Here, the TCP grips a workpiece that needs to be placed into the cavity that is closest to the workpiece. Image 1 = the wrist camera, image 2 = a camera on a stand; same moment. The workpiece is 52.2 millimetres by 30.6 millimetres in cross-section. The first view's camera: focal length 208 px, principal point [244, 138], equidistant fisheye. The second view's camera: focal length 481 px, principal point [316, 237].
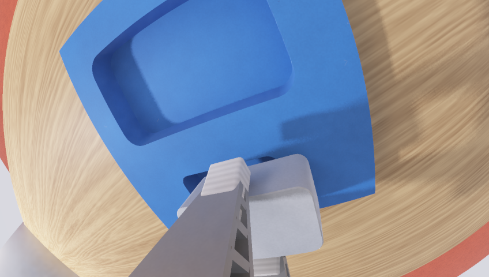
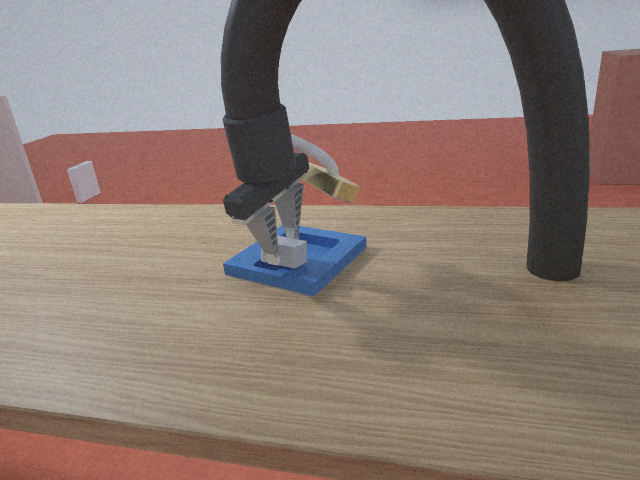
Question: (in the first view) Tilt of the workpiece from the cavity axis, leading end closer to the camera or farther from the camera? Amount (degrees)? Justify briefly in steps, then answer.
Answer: Leading end at [258, 194]
10 mm back along its center line: [255, 206]
If it were straight, that would be at [256, 210]
The difference has a component of 2.4 px closer to the camera
At about 1.54 px/mm, that's 2.4 / 1.54 = 1.6 mm
Its tail end leans asin(1.6 / 10) = 9° that way, so its leading end points farther from the camera
Answer: farther, 9 deg

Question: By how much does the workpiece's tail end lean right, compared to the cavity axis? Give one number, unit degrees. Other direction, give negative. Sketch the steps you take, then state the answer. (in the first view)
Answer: Leading end at [258, 194]
10 mm back along its center line: [255, 206]
If it were straight, that would be at [256, 210]
The difference has a component of 2.1 px left
At about 2.32 px/mm, that's 2.1 / 2.32 = 0.9 mm
Its tail end leans asin(0.9 / 10) = 5° that way, so its leading end points right
Answer: -5

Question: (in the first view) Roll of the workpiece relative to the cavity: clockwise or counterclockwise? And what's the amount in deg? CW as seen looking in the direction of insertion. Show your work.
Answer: Across its leading end, its midline runs from [211, 202] to [312, 181]
Matched to the cavity, that would run from [211, 202] to [312, 181]
So it's rolled about 0°
Answer: 0 deg

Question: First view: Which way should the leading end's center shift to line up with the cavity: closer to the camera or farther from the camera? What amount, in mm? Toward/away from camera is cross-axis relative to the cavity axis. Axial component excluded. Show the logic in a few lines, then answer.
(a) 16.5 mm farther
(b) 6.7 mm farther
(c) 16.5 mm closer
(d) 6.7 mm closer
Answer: The first view: leading end at [258, 194], cavity at [235, 191]
The second view: leading end at [283, 261], cavity at [275, 263]
Let g be the gap along the axis, d the offset away from the first view's camera, and s the offset to the right in the first view
s ≈ 11.5 mm
In the first view it looks -1.3 mm out along the axis: 0.7 g + 0.71 d - 0.05 s = -1.3
In the second view it looks 1.4 mm out along the axis: 0.89 g - 0.16 d - 0.42 s = 1.4
Solving: g = 5.8 mm, d = -6.7 mm
Answer: b
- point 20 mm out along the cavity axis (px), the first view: [227, 221]
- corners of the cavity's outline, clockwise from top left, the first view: [179, 177], [275, 153], [293, 201], [206, 216]
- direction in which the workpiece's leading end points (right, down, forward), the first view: [0.21, -0.31, 0.92]
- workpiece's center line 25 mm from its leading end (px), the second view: [283, 242]
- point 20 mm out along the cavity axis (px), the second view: [273, 249]
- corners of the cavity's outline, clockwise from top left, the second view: [251, 265], [266, 255], [300, 262], [286, 273]
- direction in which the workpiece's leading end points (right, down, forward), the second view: [-0.01, 0.96, 0.26]
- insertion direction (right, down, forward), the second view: [0.09, 0.91, 0.41]
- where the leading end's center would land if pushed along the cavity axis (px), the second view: [284, 265]
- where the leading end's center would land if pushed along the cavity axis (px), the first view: [259, 186]
